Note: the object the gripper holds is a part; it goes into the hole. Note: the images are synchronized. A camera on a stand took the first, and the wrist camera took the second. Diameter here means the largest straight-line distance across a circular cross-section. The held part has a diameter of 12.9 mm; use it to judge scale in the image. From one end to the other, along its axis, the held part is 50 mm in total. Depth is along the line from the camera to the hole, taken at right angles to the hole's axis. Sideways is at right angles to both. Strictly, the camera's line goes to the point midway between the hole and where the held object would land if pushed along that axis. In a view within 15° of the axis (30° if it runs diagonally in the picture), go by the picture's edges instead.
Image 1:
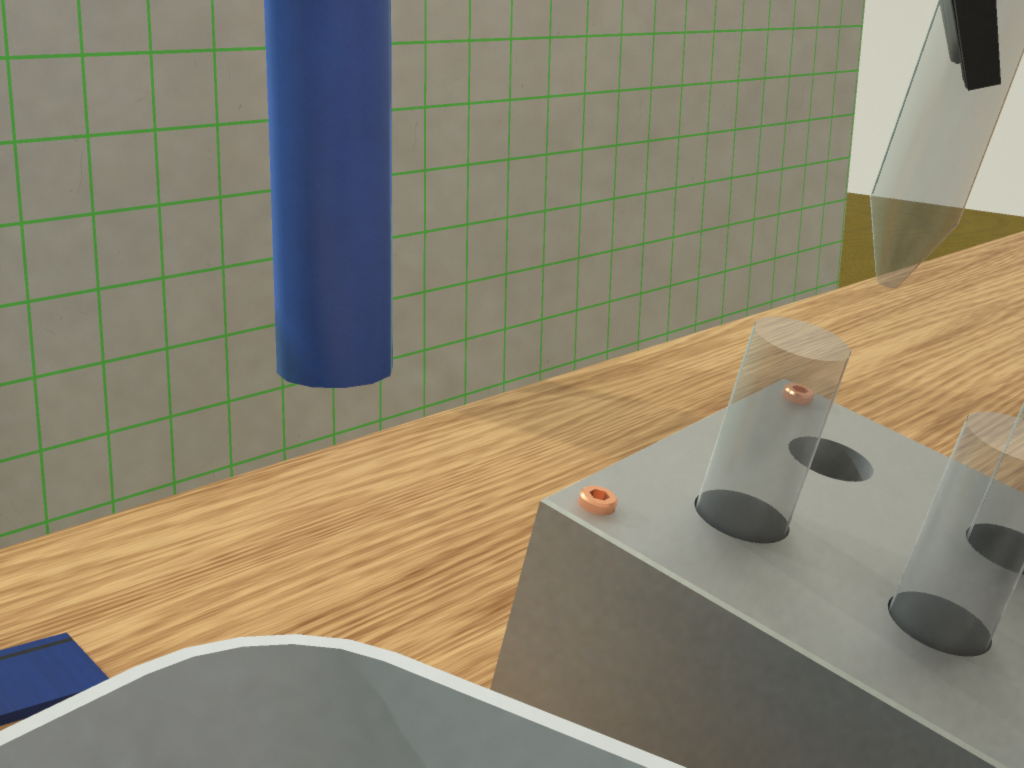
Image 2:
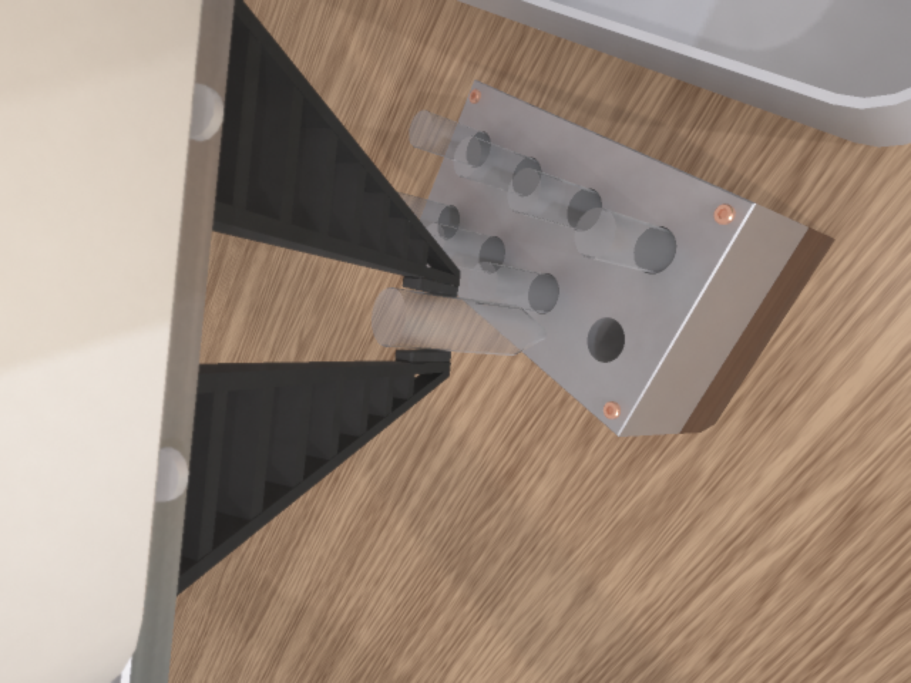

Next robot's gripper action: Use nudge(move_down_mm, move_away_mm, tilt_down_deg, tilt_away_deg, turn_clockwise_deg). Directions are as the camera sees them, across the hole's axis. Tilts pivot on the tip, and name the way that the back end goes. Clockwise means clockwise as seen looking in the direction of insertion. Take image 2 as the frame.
nudge(-0.1, 1.0, 0, 0, 0)
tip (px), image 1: (887, 283)
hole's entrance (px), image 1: (830, 458)
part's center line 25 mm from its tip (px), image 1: (946, 119)
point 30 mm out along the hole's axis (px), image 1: (895, 282)
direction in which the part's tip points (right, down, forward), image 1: [-0.22, 0.88, 0.42]
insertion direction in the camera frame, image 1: [-0.22, 0.88, 0.42]
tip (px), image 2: (542, 333)
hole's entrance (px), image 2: (605, 340)
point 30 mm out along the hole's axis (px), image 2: (538, 332)
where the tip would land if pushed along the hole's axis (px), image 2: (608, 340)
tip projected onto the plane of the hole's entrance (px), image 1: (824, 456)
